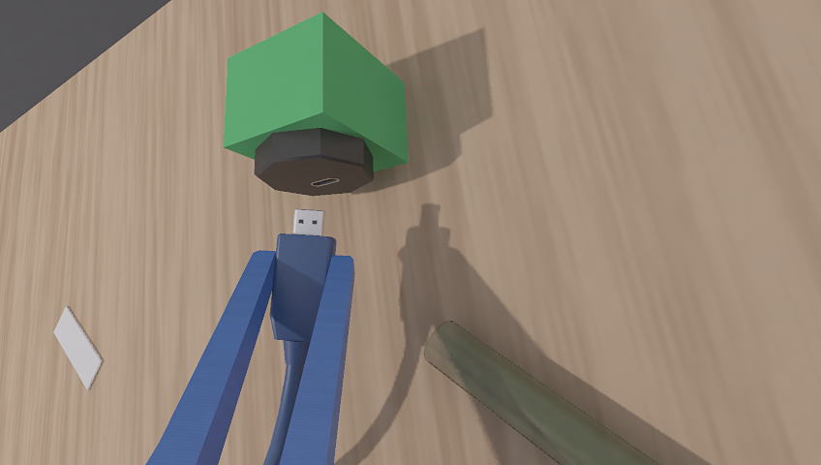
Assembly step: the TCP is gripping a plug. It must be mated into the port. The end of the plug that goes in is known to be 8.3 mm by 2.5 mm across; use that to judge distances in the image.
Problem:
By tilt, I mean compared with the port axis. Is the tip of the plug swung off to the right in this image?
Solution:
Yes.
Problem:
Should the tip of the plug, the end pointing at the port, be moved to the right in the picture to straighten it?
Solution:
No
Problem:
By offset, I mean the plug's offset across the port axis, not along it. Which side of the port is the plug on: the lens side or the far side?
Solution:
the lens side
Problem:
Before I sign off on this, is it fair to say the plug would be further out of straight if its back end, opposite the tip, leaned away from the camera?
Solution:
Yes
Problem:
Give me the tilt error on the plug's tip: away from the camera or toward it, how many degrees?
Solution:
Toward the camera, 8°
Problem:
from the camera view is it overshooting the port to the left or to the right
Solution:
to the left
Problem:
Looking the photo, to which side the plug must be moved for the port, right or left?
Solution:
Right
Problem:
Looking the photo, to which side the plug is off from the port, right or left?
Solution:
Left
